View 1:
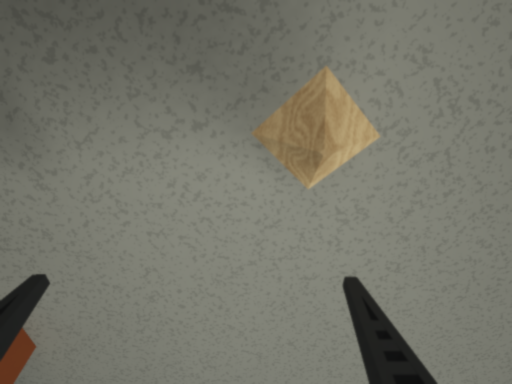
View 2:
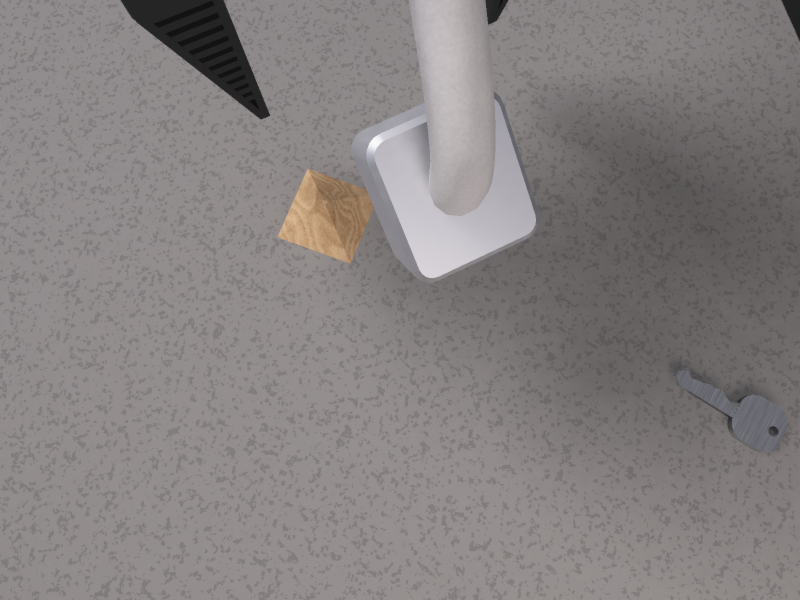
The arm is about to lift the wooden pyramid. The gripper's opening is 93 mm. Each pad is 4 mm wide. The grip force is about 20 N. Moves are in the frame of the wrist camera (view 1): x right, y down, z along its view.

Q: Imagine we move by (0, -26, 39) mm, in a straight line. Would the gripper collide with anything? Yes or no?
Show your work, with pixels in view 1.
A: Path of the gripper's tip: (196, 279) to (213, 197)
Height above the table: 40 mm to -6 mm
After 40 mm, a finger hits the table at (320, 202).
Answer: Yes

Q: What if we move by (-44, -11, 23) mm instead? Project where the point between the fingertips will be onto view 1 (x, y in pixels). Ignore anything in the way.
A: (94, 234)

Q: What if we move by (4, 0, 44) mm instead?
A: (223, 252)

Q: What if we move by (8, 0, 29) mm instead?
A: (230, 259)

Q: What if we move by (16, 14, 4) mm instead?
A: (247, 317)
